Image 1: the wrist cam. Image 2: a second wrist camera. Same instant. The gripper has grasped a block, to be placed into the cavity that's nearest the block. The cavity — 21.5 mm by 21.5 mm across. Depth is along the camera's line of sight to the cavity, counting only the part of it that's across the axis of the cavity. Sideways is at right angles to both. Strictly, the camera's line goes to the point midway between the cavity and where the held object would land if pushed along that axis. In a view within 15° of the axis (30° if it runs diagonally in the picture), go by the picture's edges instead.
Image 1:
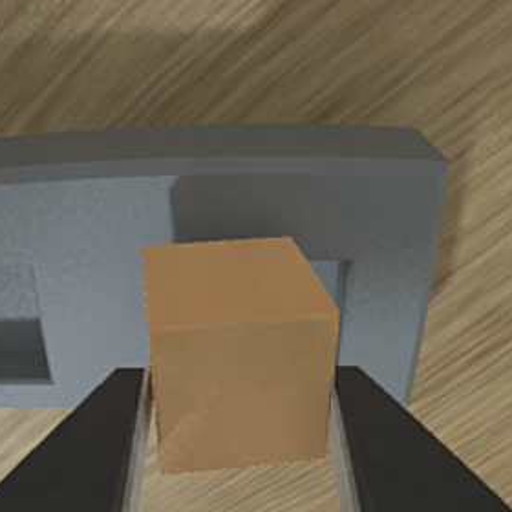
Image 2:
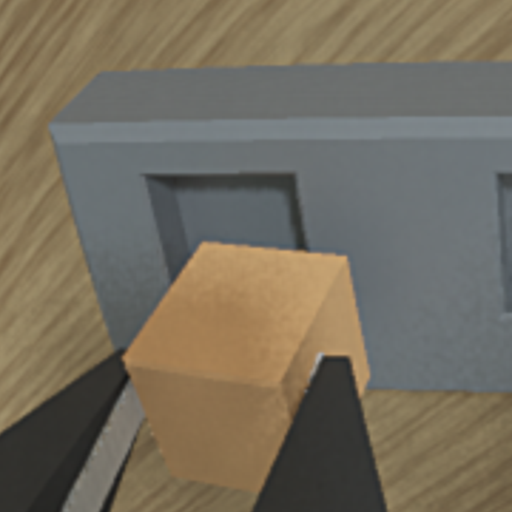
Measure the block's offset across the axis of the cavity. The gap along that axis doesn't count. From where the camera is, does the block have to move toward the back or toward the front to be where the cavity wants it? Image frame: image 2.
front

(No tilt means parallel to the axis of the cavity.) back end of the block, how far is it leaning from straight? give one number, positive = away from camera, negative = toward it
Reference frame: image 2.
+7°

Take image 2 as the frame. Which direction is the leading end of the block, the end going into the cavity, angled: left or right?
right

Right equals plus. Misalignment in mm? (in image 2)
10.8 mm

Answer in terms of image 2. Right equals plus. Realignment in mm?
-10.8 mm
